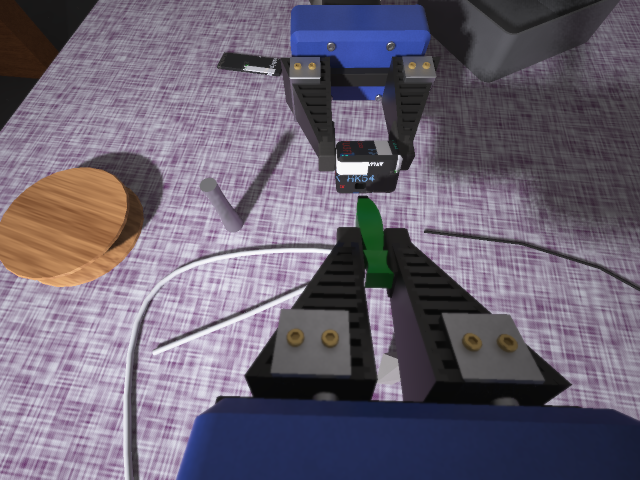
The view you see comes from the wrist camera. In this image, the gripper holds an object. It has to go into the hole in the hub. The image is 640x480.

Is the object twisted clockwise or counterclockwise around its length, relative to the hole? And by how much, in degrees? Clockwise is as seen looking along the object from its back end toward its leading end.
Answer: Hard to tell from this view: somewhere between 4° clockwise and 25° counterclockwise. I'd look again from closer, or from another side.
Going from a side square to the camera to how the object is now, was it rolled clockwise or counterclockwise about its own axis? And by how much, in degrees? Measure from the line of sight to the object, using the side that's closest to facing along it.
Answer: Can't tell exactly from this view: probably between 20° clockwise and 8° counterclockwise. I'd look again from closer, or from another side.
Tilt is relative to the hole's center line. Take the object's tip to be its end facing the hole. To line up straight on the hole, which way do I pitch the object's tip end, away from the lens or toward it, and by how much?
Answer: Toward the lens, 13°
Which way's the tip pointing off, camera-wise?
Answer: Away from the camera.
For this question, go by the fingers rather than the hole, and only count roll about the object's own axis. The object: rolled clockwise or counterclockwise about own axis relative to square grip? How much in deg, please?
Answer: Can't tell exactly from this view: somewhere between 12° clockwise and 16° counterclockwise. A closer look or another angle would help.
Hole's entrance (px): x=360, y=186
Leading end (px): x=362, y=198
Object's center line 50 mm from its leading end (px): x=375, y=260
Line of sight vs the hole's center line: 37°
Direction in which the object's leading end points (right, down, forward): [0.02, -0.57, 0.82]
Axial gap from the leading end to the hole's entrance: 11 mm
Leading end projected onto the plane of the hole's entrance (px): x=360, y=186
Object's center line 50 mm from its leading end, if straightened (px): x=378, y=280
